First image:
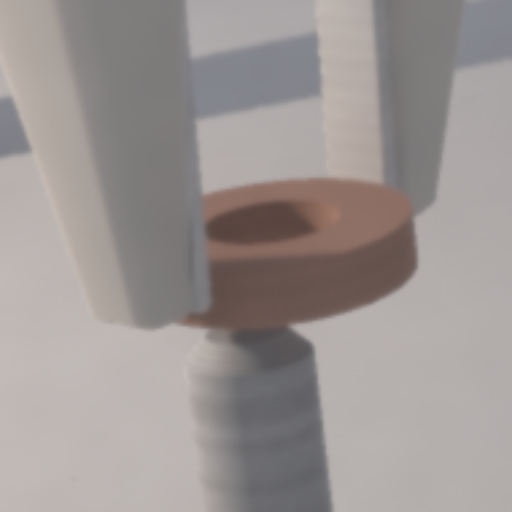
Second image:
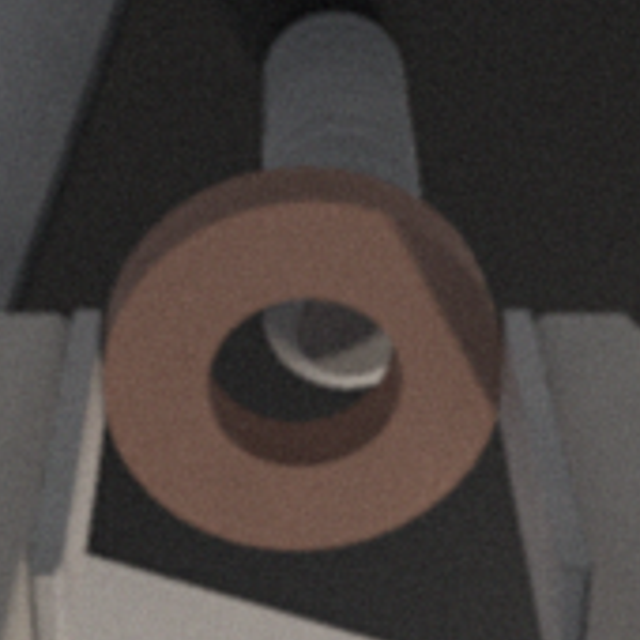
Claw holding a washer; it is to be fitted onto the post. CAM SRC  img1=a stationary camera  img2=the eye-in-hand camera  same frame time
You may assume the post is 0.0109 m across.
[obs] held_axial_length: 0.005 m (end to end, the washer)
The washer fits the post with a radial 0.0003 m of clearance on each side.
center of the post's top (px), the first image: (245, 331)
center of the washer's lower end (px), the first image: (277, 279)
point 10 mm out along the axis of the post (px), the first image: (231, 214)
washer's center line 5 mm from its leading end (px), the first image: (270, 222)
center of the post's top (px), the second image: (350, 330)
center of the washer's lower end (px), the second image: (298, 342)
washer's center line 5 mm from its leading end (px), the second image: (304, 384)
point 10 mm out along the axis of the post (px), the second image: (356, 418)
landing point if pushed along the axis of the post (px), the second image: (298, 312)
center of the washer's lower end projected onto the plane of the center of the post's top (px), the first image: (282, 321)
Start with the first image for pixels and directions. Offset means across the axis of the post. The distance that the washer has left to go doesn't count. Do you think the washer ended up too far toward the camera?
No
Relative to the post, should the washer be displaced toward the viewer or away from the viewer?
Toward the viewer
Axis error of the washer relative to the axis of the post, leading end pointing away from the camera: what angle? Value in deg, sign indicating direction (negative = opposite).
3.6
